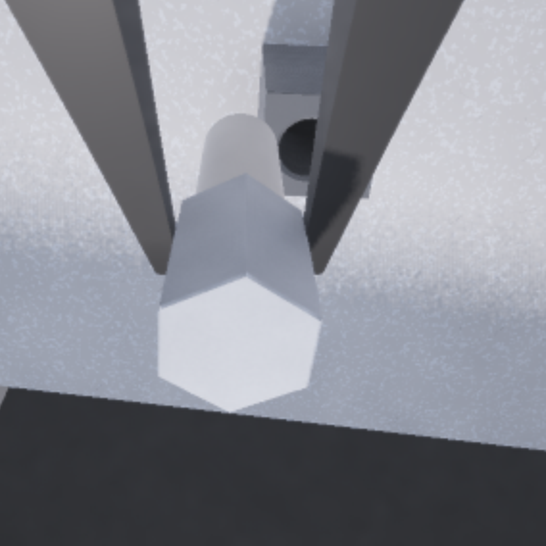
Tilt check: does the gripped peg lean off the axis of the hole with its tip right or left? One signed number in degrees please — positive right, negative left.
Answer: -1
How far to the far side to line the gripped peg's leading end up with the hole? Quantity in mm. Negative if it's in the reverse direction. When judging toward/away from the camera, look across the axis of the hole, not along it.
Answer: 19.5
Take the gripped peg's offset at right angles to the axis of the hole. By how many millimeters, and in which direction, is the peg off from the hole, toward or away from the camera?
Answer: 19.5 mm toward the camera
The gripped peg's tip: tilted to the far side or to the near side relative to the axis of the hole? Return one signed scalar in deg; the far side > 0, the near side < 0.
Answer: 3
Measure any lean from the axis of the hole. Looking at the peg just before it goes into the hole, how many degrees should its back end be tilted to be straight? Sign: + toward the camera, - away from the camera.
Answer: -3°
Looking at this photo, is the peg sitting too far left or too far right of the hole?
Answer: It's sitting too far left.
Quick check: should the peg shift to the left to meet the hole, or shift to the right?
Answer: It should shift to the right.
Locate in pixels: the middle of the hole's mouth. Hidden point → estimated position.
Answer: (309, 150)
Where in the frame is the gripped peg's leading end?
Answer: (240, 148)
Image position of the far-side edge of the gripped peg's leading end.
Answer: (244, 178)
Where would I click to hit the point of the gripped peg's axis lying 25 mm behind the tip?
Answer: (240, 178)
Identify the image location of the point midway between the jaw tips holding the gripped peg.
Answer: (239, 266)
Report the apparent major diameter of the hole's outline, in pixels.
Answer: 62
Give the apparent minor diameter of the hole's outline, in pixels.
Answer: 56
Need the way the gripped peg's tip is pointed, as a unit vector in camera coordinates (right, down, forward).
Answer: [0.00, -0.55, 0.84]
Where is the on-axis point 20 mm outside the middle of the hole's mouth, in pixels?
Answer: (314, 171)
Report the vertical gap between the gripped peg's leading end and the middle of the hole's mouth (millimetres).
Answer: 35.8
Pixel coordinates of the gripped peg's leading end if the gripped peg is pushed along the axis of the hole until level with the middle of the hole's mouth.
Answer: (241, 110)
